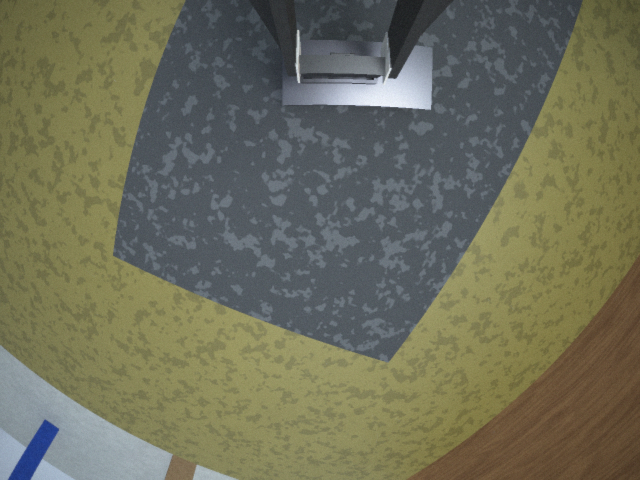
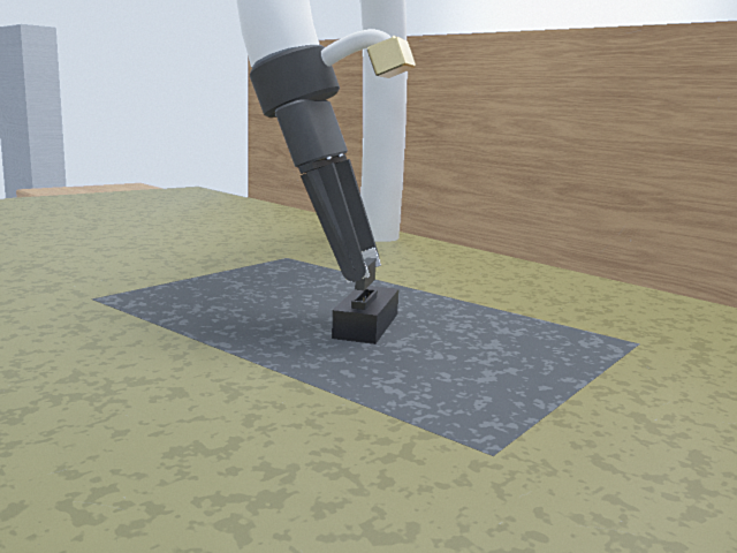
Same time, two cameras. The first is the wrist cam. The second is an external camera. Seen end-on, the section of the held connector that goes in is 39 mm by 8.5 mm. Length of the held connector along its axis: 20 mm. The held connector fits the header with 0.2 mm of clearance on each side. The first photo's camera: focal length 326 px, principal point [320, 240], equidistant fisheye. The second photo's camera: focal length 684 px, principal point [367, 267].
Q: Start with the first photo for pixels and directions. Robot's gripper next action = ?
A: It's lined up and straight, so push it straight in.
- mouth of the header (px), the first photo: [339, 71]
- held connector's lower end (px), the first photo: [340, 69]
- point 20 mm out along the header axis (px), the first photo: [341, 66]
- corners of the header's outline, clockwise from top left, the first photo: [303, 63], [374, 65], [374, 80], [303, 78]
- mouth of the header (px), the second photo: [364, 295]
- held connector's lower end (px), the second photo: [365, 284]
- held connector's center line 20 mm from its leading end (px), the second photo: [366, 262]
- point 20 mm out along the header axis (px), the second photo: [365, 273]
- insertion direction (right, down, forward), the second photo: [-0.04, 0.97, 0.24]
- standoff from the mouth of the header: 9.6 mm
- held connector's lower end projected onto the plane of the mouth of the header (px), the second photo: [364, 295]
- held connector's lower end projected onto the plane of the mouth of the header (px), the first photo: [339, 71]
